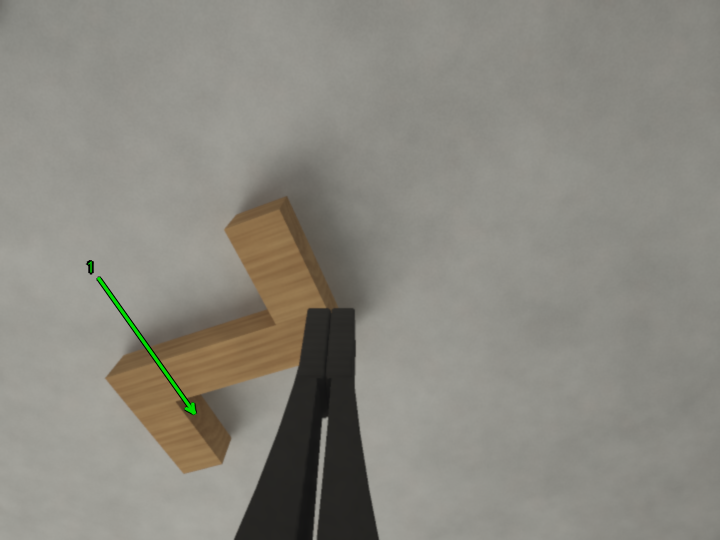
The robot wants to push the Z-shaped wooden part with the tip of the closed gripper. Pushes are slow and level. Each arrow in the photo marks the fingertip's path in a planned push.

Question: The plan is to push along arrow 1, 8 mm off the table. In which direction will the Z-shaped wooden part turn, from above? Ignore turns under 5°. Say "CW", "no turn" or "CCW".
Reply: CCW
